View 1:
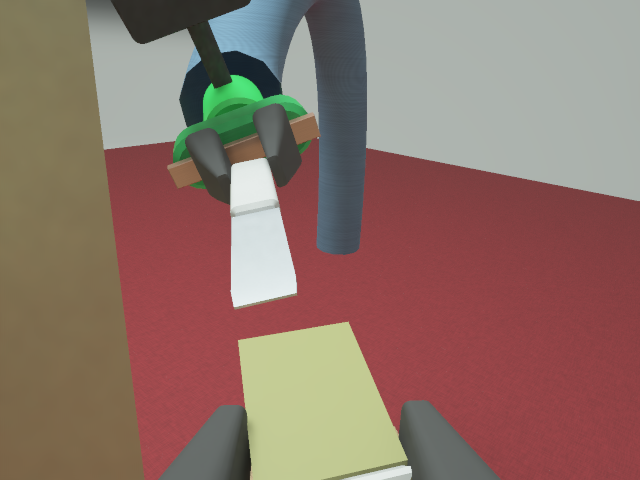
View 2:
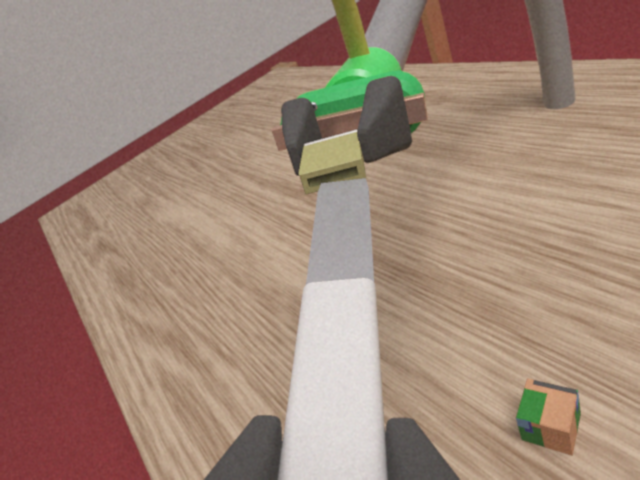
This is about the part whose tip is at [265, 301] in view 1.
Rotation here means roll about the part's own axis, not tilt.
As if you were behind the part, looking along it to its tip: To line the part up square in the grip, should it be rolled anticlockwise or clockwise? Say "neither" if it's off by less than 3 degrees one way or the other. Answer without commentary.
clockwise
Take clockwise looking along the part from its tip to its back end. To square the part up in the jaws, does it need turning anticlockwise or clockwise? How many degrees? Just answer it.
8 degrees anticlockwise
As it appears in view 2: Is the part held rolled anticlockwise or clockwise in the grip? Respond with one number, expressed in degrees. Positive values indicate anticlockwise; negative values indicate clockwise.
8
